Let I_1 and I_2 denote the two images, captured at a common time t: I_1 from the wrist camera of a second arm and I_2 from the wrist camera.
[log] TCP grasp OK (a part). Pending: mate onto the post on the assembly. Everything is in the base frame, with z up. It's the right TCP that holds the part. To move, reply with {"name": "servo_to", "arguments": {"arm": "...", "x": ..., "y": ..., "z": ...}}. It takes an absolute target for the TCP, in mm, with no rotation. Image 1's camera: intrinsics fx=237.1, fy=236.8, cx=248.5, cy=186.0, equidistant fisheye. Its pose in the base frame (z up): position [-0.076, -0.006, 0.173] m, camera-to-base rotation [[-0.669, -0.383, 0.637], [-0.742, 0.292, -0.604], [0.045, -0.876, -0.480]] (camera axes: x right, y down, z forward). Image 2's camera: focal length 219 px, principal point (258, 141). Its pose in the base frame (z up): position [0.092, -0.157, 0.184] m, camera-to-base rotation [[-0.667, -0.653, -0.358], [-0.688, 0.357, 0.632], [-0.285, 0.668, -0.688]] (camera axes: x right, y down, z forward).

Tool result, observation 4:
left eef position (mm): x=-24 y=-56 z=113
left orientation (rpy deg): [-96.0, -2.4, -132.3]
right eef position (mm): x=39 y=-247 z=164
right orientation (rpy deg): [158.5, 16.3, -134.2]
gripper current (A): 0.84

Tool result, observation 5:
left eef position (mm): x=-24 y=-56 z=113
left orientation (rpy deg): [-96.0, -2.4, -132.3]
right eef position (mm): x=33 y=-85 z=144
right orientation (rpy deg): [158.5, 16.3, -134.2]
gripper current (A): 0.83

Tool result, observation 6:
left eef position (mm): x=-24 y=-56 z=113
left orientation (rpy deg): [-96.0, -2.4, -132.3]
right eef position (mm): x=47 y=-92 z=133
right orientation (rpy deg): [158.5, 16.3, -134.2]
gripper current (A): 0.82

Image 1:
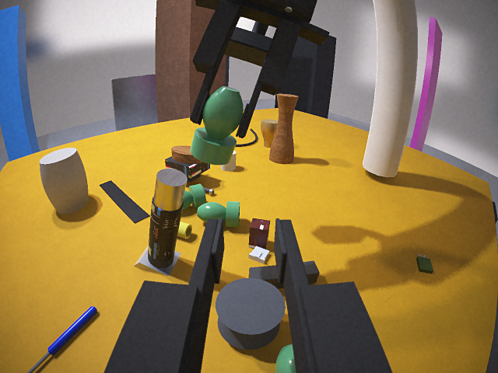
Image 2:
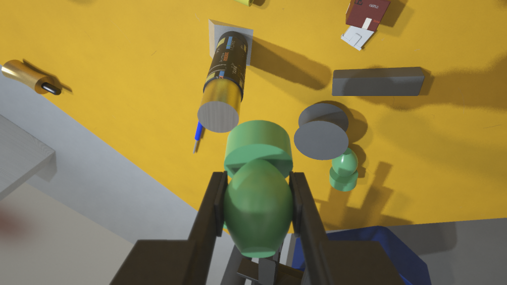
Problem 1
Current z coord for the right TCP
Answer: 133 mm
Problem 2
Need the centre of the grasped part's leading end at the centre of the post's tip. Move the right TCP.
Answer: {"name": "servo_to", "arguments": {"arm": "right", "x": 64, "y": -68, "z": 116}}
